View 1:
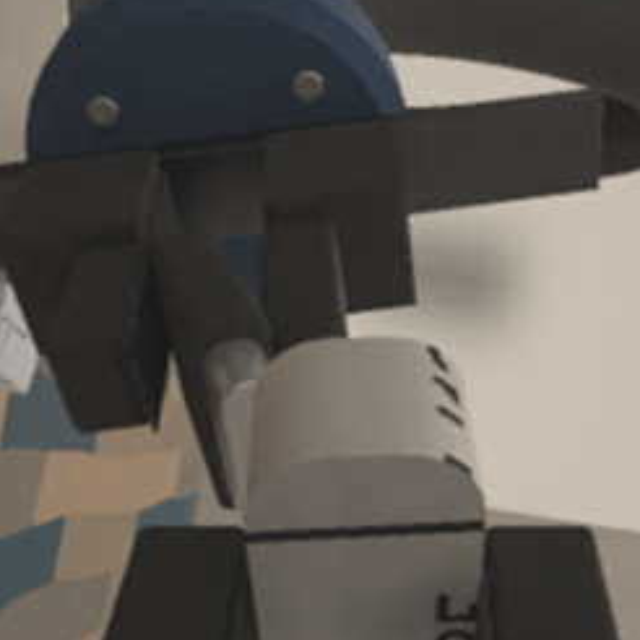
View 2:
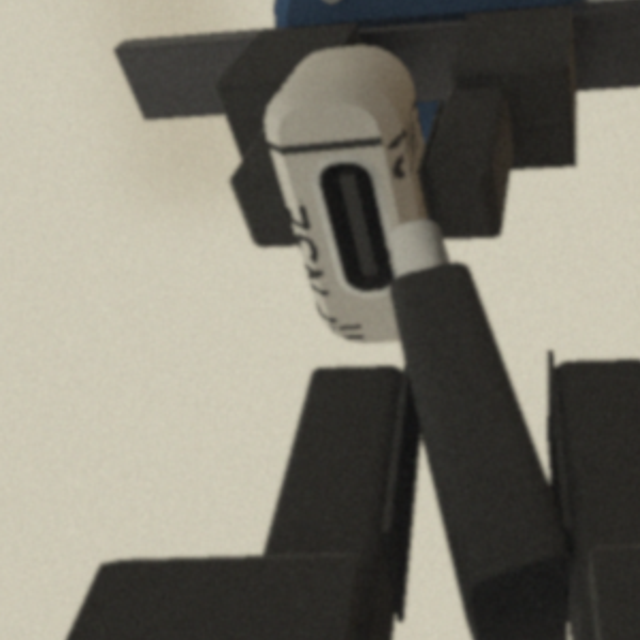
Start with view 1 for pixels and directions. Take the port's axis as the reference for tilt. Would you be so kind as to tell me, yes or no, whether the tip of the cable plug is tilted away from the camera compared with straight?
No
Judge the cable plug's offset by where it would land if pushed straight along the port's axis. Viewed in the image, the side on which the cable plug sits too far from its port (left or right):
Left
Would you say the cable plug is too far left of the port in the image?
Yes
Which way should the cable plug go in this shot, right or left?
It should go right.
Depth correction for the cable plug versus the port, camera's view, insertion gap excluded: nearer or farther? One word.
nearer
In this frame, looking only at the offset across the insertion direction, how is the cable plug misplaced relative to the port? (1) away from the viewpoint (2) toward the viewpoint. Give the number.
1
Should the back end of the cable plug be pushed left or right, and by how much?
Right, 16°
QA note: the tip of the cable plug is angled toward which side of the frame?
Right
